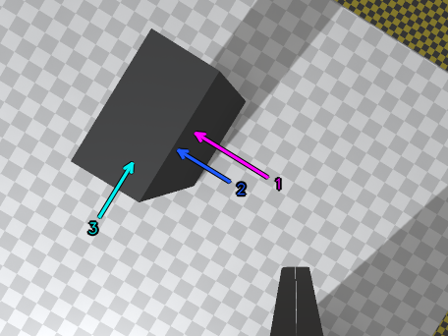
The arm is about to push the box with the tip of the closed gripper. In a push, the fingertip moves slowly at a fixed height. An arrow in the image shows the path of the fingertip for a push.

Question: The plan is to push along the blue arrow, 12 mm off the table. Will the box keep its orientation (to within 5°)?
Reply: No
